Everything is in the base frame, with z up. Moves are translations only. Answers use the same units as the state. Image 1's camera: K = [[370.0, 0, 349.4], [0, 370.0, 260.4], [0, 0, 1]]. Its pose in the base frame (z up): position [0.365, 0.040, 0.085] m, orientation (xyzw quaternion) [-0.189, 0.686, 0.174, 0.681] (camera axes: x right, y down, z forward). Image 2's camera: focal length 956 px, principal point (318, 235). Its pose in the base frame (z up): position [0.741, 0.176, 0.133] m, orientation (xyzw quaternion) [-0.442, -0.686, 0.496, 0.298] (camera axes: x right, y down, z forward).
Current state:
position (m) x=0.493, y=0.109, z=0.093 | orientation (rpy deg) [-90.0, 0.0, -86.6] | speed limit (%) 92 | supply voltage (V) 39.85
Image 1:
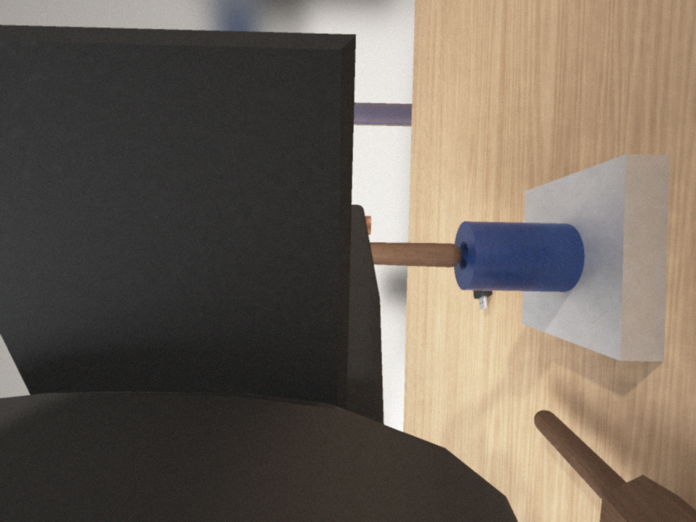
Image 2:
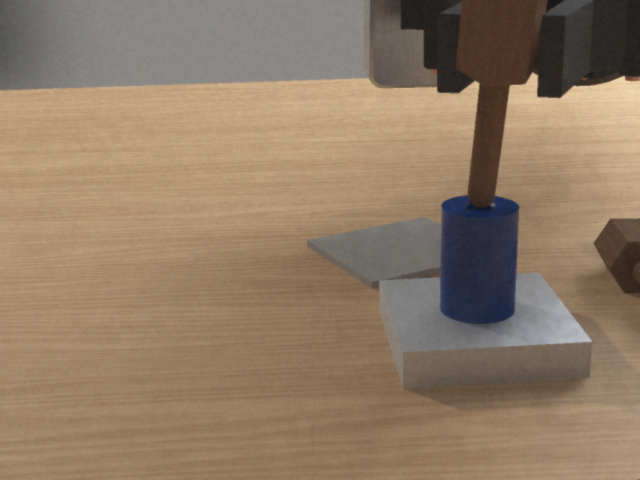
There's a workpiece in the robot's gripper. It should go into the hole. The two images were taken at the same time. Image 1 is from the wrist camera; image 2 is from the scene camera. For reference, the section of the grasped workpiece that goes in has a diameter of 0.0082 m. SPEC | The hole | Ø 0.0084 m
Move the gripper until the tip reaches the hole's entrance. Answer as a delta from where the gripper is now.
x=0.000, y=0.000, z=0.000
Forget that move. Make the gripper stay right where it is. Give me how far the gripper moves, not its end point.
x=0.000, y=0.000, z=0.000
